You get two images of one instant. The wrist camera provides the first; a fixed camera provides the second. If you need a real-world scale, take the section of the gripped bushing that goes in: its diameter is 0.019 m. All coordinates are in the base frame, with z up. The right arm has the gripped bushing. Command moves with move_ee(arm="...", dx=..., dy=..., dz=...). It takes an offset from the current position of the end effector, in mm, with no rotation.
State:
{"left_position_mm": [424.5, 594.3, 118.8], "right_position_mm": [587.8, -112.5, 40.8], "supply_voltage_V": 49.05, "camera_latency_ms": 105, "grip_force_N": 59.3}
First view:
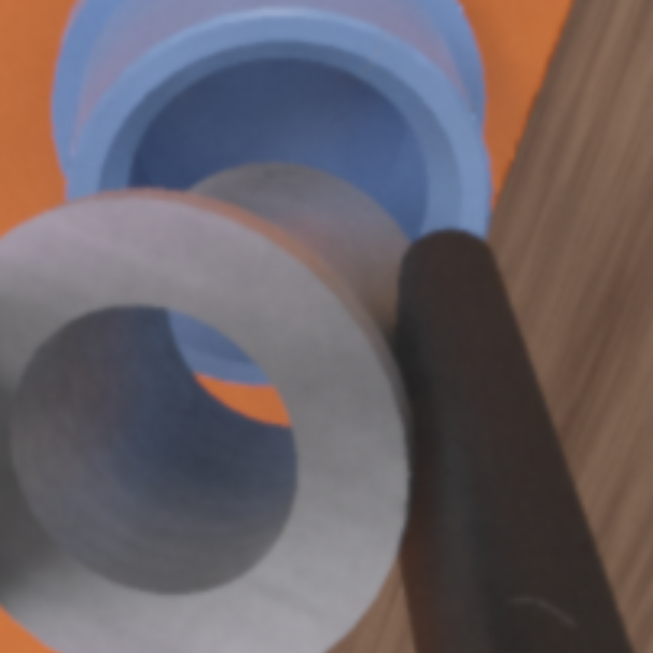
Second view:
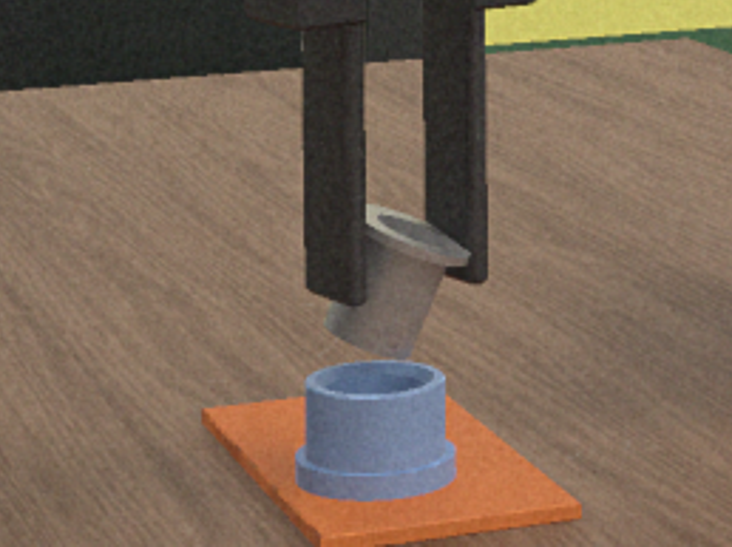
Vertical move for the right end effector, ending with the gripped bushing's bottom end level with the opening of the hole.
move_ee(arm="right", dx=0.0, dy=0.0, dz=-7.3)
